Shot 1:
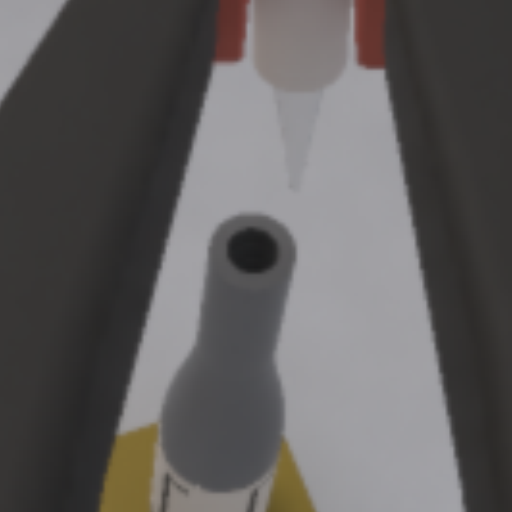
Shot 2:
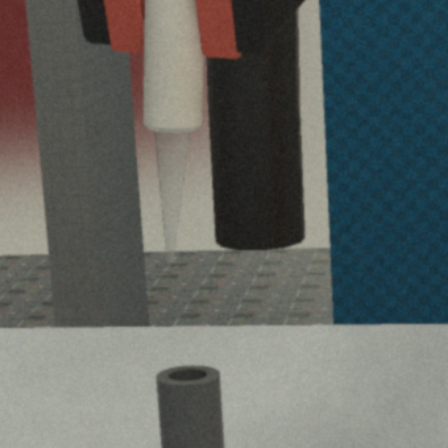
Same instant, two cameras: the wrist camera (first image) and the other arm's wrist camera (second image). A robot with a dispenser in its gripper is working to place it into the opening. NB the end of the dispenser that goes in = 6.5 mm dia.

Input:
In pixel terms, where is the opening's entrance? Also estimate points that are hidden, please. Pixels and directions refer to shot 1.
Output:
[252, 250]
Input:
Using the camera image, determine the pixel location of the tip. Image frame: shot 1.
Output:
[294, 187]
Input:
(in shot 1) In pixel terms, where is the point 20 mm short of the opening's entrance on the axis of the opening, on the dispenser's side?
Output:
[268, 164]
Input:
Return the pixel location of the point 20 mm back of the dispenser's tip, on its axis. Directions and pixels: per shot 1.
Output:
[298, 85]
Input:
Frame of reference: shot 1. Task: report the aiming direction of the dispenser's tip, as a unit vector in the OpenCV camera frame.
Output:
[-0.03, 0.67, 0.74]
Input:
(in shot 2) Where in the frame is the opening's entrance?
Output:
[187, 375]
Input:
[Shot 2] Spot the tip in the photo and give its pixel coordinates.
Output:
[170, 260]
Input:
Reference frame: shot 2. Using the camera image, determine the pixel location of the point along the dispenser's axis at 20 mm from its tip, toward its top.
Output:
[172, 152]
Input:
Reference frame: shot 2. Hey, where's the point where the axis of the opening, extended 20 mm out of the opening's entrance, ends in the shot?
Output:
[180, 268]
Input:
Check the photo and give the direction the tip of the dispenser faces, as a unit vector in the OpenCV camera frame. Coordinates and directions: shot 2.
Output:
[0.00, 0.96, 0.28]
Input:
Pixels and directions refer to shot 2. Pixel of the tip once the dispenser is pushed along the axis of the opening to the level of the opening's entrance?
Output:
[177, 368]
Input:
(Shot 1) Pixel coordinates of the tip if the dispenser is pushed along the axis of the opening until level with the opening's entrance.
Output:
[276, 274]
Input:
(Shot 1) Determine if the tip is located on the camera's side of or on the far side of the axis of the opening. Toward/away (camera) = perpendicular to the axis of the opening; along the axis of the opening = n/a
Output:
Camera's side
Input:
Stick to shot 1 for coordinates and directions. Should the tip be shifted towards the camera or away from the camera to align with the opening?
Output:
Away
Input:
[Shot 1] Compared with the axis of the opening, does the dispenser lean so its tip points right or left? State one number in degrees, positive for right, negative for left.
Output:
5
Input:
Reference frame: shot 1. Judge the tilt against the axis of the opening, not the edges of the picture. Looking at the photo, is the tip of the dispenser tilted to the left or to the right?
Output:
To the right.
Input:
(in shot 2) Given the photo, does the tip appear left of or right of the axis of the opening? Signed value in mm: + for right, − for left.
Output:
-1.7
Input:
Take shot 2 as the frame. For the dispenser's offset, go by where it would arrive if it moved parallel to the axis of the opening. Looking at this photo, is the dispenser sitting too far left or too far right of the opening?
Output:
It's sitting too far left.
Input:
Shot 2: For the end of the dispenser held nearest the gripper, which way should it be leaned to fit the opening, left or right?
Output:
left
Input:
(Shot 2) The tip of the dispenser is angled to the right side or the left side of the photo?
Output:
It is angled to the left side.
